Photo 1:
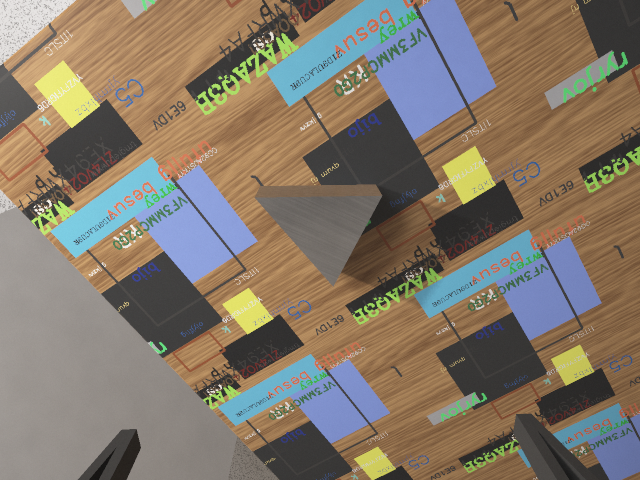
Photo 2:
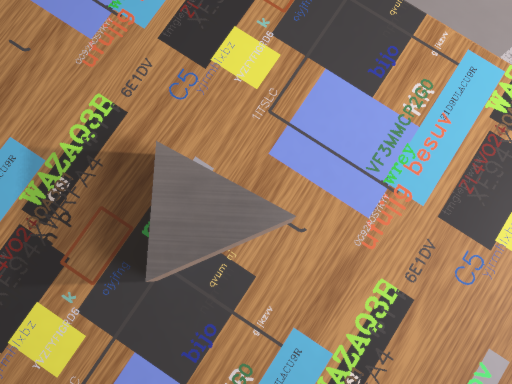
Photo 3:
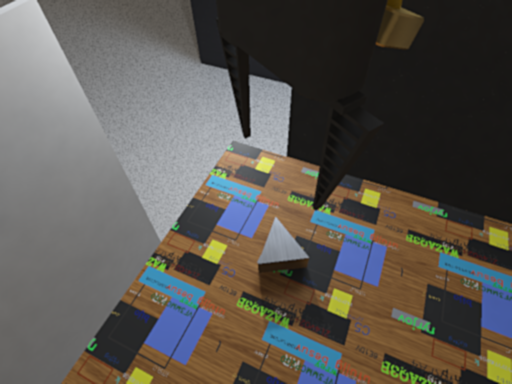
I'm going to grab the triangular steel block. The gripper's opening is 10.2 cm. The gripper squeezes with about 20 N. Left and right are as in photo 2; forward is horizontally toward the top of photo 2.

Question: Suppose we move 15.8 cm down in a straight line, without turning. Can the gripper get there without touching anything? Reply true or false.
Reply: true
